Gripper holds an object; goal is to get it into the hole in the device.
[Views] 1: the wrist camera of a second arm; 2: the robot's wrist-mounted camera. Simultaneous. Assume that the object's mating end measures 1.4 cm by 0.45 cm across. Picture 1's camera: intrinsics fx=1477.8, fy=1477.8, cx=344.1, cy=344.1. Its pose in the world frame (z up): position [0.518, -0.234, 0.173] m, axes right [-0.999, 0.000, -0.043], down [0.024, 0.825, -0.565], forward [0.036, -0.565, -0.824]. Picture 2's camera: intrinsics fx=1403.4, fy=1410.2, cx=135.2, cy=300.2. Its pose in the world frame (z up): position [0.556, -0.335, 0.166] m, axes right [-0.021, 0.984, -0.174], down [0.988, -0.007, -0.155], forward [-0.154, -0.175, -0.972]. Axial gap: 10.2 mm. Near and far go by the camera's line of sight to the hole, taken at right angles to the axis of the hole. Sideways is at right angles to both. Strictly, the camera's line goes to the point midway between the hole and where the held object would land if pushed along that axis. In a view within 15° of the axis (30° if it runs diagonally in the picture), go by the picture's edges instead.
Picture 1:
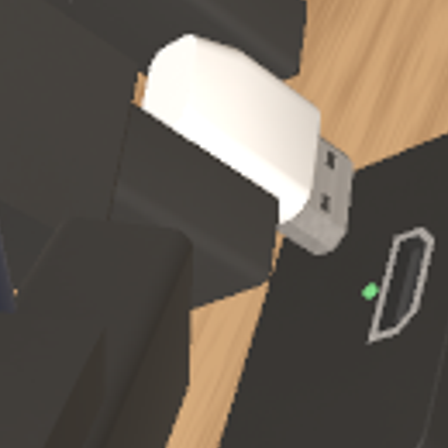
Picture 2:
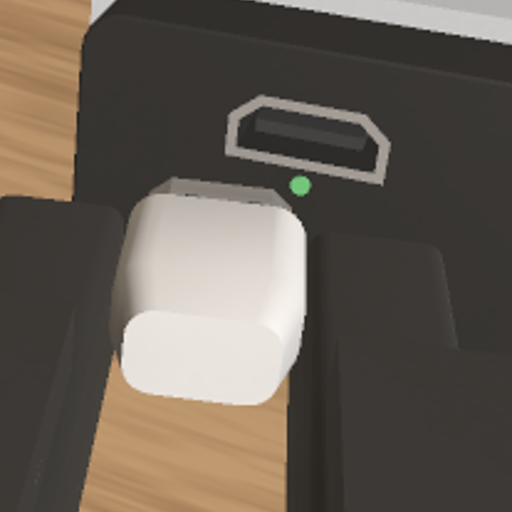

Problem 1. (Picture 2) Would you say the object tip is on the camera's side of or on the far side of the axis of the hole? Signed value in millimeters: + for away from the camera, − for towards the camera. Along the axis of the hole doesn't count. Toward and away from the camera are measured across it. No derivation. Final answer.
5.8

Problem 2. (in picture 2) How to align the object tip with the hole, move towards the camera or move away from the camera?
Towards

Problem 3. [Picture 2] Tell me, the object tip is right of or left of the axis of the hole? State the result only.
Left

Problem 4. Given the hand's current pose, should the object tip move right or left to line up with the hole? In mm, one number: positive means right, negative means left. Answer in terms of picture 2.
4.8

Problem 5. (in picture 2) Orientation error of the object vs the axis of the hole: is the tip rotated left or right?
Left

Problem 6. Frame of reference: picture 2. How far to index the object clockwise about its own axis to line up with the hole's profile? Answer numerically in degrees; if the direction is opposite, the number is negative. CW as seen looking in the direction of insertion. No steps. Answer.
0
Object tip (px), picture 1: (337, 202)
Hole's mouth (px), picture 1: (403, 281)
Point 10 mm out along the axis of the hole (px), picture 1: (352, 234)
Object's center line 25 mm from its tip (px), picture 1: (190, 102)
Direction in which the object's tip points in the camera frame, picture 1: [0.66, 0.39, 0.64]
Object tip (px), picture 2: (220, 203)
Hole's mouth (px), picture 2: (307, 137)
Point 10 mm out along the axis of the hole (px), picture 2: (288, 177)
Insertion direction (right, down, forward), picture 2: [0.28, -0.47, 0.83]
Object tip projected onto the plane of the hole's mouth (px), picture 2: (242, 162)
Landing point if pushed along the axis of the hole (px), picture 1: (388, 250)
